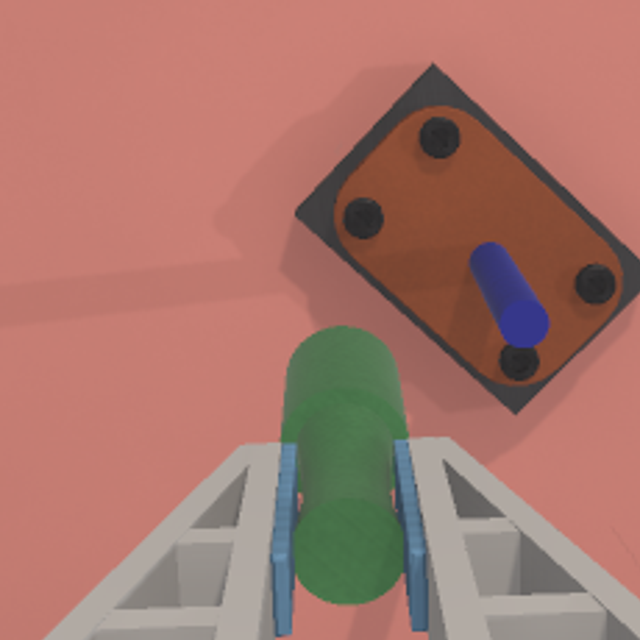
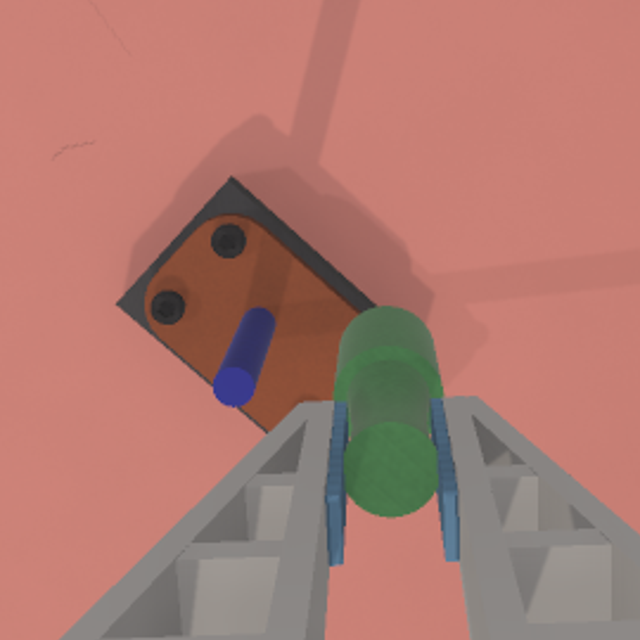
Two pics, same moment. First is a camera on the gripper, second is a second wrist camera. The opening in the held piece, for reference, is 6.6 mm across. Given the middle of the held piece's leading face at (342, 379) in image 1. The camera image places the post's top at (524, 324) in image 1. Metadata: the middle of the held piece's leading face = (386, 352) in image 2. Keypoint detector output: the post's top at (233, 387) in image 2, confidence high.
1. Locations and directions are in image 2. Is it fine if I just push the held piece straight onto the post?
Not yet. Shift the held piece 21 mm left and 10 mm to the far side. Then guide it straight on.
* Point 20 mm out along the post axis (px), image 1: (552, 373)
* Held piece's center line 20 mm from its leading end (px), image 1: (344, 442)
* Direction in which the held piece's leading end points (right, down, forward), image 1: [-0.01, -0.25, 0.97]
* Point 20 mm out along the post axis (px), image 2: (213, 437)
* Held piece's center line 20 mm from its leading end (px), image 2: (388, 394)
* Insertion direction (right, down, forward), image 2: [-0.01, -0.20, 0.98]
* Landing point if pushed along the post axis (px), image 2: (386, 346)
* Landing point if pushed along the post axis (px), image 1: (342, 372)

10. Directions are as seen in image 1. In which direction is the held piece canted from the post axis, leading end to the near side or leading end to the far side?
Near side

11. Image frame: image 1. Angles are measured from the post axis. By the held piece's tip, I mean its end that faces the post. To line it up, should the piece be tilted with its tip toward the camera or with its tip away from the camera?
Tilt it 2° with its tip away from the camera.
